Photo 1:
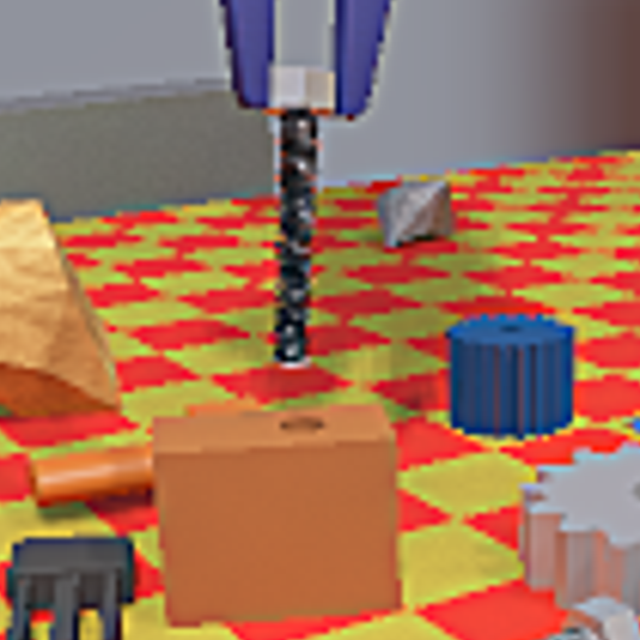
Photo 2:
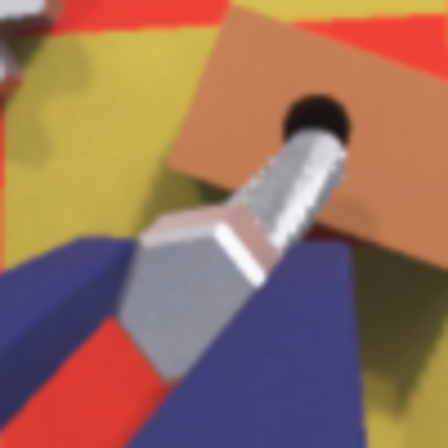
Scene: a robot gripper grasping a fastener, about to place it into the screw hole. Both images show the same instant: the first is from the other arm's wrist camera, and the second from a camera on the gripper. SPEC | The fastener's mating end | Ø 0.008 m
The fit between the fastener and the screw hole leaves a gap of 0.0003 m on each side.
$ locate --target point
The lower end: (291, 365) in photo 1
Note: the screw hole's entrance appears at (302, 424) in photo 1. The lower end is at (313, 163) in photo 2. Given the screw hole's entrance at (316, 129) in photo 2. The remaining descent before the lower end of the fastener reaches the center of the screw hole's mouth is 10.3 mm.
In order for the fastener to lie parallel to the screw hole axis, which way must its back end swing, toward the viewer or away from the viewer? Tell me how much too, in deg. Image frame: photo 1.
16° toward
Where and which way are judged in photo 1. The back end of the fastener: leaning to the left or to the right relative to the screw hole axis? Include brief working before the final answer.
Lower end at (291, 365)
50 mm back along its center line: (299, 96)
If it were straight, that would be at (279, 93)
The difference has a component of 20.3 px to the right
At about 5.56 px/mm, that's 20.3 / 5.56 = 3.7 mm
Its back end leans asin(3.7 / 50) = 4° that way, so its lower end points to the left
Answer: right
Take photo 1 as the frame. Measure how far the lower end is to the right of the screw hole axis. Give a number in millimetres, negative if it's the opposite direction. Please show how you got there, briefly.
Lower end at (291, 365), screw hole at (302, 424)
Gap along the axis ≈ 10.3 mm
Pushed straight in, it lands at (293, 418)
Its miss has a component of 8.7 px to the left
Scale that way ≈ 5.46 px/mm
Offset = 8.7 / 5.46 = 1.6 mm
Answer: -1.6
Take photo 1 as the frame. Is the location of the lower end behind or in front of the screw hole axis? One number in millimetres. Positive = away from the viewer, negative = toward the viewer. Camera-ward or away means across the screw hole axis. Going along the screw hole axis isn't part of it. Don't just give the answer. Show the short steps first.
Lower end at (291, 365), screw hole at (302, 424)
Gap along the axis ≈ 10.3 mm
Pushed straight in, it lands at (293, 418)
Its miss has a component of 6.8 px away from the viewer
Scale that way ≈ 1.71 px/mm
Offset = 6.8 / 1.71 = 4.0 mm
Answer: 4.0
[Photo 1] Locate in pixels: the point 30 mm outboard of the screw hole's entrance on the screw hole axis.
(295, 265)
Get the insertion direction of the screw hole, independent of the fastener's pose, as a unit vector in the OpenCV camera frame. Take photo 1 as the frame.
[0.03, 0.96, 0.27]
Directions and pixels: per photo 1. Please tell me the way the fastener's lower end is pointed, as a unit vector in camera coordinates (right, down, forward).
[-0.03, 1.00, -0.01]
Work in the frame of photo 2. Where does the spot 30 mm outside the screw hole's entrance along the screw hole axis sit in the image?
(315, 119)
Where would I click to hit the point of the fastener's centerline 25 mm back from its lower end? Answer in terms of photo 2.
(267, 217)
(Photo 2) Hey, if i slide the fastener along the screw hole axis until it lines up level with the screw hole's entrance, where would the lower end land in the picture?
(314, 165)
